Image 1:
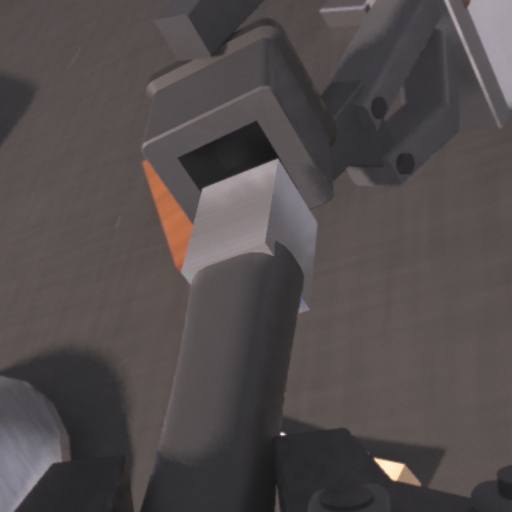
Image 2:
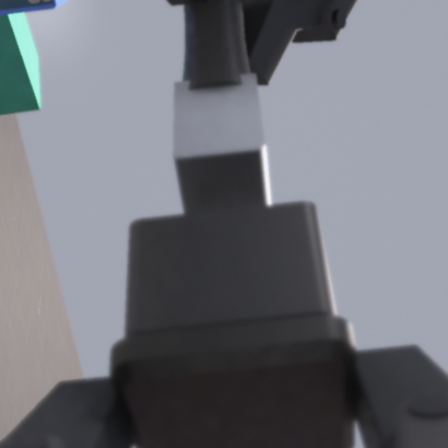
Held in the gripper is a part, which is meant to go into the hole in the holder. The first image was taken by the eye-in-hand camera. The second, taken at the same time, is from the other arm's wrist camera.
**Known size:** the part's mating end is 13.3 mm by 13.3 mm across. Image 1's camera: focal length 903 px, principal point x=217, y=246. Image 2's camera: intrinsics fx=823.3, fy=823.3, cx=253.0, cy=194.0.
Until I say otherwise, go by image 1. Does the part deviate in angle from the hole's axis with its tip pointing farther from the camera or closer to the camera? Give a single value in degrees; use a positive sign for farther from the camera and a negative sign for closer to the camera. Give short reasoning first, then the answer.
If it were straight, the part would be seen about 34° from end-on
It's seen about 37° from end-on
Its tail end leans 37 - 34 = 3° farther from the camera, so its tip points closer to the camera
So: -3

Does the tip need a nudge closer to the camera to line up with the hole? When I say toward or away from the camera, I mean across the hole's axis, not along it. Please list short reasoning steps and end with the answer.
Image 1: tip at x=260, y=203, hole at x=238, y=173
Image 2: tip at x=223, y=187, hole at x=230, y=268
Let g be the gap along the axis, d the offset away from image 1's camera, and s the offset to the right in image 1
s ≈ 3.8 mm
In image 1 it looks 4.4 mm out along the axis: 0.54 g + 0.84 d - 0.02 s = 4.4
In image 2 it looks 12.0 mm out along the axis: 0.77 g - 0.36 d + 0.54 s = 12.0
Solving: g = 11.8 mm, d = -2.3 mm
So: No

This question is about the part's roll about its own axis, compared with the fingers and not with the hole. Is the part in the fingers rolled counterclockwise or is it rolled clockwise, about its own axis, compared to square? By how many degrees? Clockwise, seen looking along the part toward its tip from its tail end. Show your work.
Across its tip, its midline runs from x=225, y=216 to x=296, y=189
Square in the fingers, that would run from x=220, y=203 to x=300, y=203
So it's rolled about 24° counterclockwise
So: Counterclockwise, 24°

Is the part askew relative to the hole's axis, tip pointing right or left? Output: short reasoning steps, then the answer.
Tip at x=260, y=203
50 mm back along its center line: x=216, y=464
If it were straight, that would be at x=254, y=454
The difference has a component of 37.8 px left
At about 8.76 px/mm, that's 37.8 / 8.76 = 4.3 mm
Its tail end leans asin(4.3 / 50) = 5° that way, so its tip points right
So: Right
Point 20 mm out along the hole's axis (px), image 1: x=234, y=245
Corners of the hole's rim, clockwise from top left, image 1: x=177, y=157, x=256, y=120, x=298, y=189, x=221, y=223
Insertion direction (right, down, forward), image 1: [0.05, -0.60, 0.79]
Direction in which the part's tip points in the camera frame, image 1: [0.14, -0.64, 0.76]
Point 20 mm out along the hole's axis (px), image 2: x=223, y=172
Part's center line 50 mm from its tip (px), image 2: x=214, y=28
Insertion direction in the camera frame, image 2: [0.07, 0.70, -0.71]
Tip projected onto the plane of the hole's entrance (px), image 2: x=228, y=247
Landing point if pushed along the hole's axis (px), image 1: x=261, y=163

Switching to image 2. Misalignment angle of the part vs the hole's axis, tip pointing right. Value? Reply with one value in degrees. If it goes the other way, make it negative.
0
